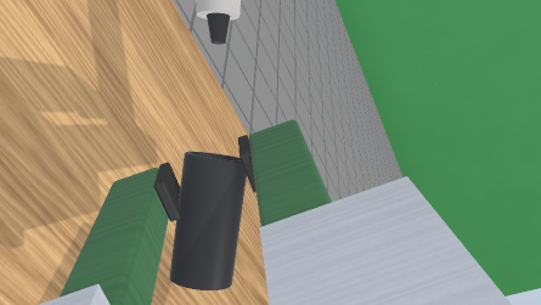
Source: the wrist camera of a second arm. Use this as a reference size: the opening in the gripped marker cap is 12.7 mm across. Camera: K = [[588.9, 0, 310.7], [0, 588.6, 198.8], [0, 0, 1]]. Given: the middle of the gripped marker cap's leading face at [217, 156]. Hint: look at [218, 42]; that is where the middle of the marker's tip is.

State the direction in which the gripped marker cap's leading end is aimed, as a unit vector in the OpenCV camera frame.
[0.15, -0.98, -0.14]

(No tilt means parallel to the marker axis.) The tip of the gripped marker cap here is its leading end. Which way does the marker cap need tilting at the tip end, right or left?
Left

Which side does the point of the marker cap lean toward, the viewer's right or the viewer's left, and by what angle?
The viewer's right, 7°

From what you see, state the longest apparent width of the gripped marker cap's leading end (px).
65

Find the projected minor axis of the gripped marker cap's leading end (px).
6

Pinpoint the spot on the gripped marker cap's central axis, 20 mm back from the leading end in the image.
[206, 239]

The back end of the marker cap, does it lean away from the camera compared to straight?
Yes

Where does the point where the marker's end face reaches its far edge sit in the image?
[218, 44]

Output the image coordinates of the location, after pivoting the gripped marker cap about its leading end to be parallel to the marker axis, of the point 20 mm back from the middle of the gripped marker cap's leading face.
[217, 240]

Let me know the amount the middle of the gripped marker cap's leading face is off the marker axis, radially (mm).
2.9
